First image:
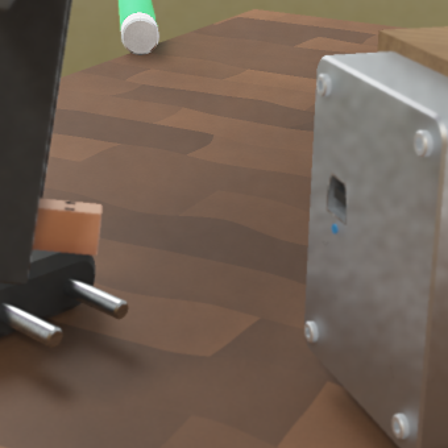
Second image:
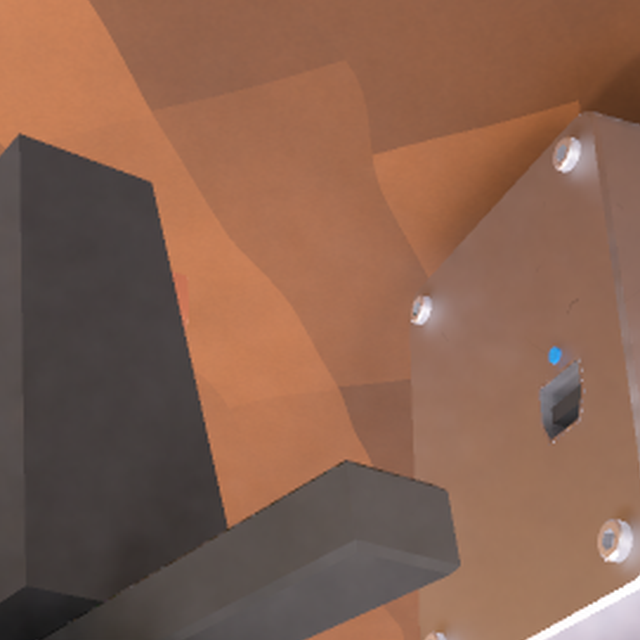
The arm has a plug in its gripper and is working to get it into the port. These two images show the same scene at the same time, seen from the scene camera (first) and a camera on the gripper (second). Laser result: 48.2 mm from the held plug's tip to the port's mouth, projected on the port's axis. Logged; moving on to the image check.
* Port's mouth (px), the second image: (561, 402)
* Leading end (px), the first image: (99, 228)
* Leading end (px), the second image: (170, 319)
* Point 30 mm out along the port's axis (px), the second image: (326, 344)
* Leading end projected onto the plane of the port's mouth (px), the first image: (343, 202)
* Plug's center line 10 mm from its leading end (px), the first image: (43, 223)
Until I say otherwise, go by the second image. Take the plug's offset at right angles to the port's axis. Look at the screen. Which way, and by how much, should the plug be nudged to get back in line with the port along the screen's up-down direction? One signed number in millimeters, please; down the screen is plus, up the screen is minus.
-1.5 mm
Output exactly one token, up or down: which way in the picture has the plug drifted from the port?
down
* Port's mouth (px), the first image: (337, 197)
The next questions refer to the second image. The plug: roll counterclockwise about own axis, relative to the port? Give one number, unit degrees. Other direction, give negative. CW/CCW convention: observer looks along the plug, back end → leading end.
2.0
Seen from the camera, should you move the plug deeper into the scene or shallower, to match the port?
Shallower
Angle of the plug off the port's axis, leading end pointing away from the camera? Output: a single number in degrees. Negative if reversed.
16.4
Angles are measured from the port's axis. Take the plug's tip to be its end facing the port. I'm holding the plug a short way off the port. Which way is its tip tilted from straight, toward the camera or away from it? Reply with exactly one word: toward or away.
away
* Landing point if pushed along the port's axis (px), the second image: (548, 412)
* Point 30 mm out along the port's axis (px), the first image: (191, 213)
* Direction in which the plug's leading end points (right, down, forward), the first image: [0.99, 0.10, 0.13]
